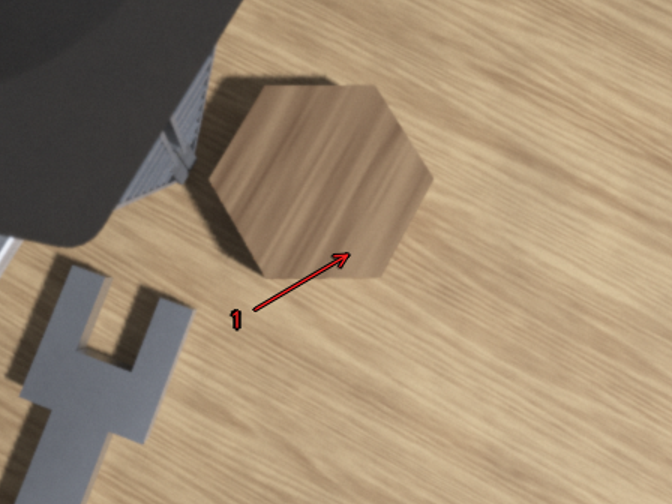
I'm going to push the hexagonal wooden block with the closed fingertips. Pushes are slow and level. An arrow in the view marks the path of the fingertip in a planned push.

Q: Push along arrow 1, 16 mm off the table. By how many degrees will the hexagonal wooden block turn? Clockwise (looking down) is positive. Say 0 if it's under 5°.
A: -26
